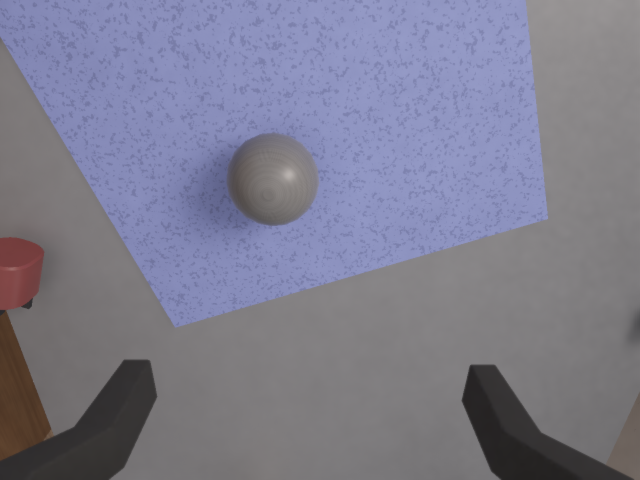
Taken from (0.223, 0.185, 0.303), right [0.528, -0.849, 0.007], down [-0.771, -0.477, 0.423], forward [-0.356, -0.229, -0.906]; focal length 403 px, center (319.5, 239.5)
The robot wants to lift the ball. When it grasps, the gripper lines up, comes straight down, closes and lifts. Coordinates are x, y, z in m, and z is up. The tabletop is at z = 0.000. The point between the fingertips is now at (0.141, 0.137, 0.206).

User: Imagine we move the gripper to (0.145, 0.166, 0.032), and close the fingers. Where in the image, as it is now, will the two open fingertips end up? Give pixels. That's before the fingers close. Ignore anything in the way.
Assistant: (208, 172) and (352, 175)

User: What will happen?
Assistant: It's held firmly, and lifts cleanly.
